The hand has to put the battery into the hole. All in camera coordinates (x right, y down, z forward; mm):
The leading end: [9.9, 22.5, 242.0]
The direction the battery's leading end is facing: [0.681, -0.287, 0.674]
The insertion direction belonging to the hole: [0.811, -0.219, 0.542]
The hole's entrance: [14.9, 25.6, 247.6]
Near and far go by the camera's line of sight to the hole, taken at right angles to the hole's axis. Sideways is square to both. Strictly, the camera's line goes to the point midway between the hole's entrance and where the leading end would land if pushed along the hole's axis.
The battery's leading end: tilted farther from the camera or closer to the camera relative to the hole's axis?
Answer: Farther
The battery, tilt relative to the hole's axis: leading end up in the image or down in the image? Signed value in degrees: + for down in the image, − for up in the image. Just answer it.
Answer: -6.9
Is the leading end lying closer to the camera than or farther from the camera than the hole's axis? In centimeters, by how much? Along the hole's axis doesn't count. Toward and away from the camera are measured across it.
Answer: Closer, 0.30 cm
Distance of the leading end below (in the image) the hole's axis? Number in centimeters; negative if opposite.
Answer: -0.39
